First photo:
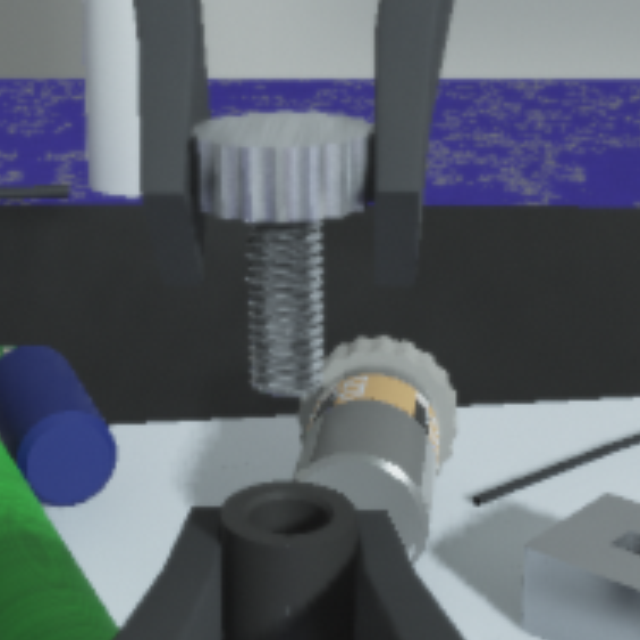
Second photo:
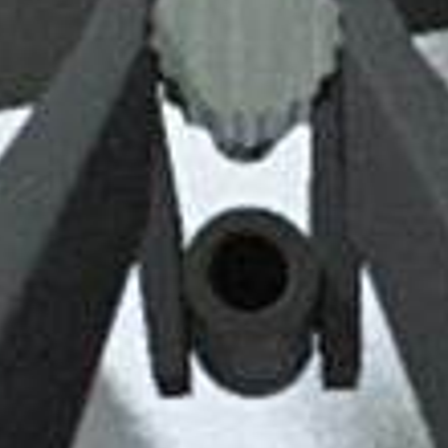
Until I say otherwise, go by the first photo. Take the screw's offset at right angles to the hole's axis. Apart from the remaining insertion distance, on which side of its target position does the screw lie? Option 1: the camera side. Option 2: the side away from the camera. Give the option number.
1

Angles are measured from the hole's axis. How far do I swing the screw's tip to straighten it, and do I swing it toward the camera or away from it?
2°, away from the camera

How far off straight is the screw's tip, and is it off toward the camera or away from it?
2°, toward the camera

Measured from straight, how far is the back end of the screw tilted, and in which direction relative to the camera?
2°, away from the camera
